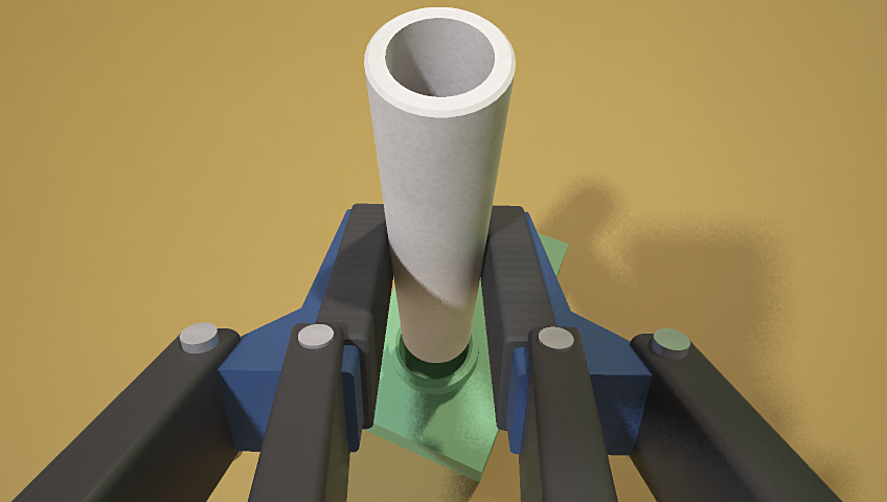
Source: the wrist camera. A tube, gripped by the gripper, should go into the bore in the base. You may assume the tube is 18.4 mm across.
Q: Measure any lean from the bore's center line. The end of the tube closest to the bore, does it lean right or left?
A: It leans left.
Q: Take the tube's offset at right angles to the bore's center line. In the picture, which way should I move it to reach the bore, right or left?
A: left
